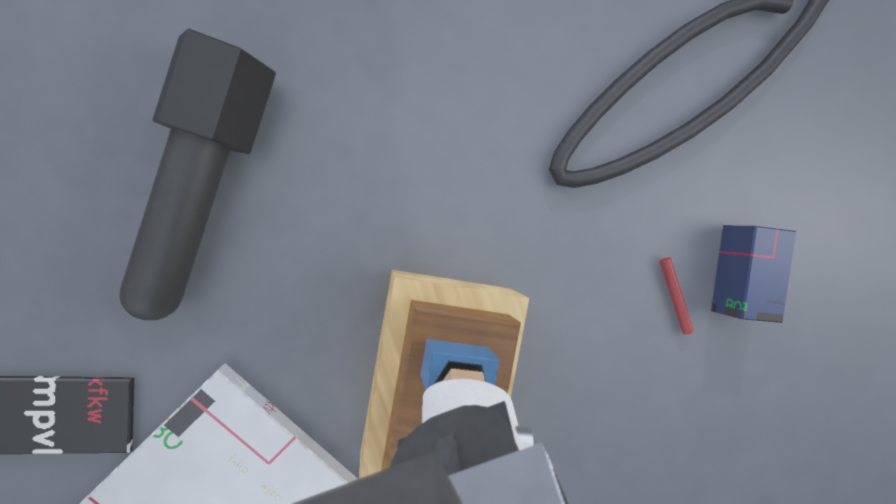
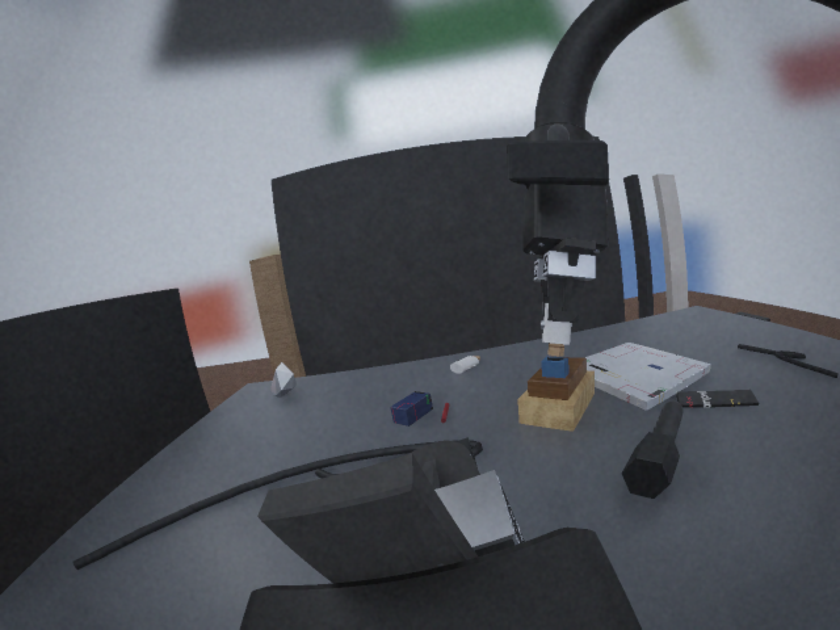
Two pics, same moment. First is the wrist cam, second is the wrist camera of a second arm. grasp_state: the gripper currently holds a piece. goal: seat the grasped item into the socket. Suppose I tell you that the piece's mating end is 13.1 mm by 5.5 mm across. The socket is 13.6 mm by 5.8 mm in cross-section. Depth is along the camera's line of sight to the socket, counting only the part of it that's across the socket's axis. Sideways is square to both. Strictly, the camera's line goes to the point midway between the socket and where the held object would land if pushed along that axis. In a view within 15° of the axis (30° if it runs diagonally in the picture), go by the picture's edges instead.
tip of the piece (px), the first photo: (465, 378)
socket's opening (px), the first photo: (463, 375)
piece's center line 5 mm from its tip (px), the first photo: (466, 390)
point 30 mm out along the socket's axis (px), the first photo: (491, 422)
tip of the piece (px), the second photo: (554, 355)
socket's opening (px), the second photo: (554, 359)
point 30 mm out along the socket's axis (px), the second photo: (552, 321)
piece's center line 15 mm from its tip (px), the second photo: (556, 336)
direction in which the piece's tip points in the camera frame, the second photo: [-0.07, 1.00, 0.02]
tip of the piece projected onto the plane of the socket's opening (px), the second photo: (554, 359)
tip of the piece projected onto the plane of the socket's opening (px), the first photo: (462, 375)
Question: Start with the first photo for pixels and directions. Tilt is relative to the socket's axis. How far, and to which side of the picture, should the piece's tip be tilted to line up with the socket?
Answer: 13° to the left
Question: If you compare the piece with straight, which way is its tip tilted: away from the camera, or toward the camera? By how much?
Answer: Toward the camera, 9 degrees
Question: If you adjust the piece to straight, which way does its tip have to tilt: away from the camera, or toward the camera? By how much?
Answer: Away from the camera, 9 degrees
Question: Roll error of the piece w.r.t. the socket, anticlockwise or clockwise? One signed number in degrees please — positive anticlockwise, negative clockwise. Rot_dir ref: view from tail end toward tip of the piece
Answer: 3
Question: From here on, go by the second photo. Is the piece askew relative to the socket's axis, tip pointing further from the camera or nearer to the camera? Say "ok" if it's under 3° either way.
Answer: nearer
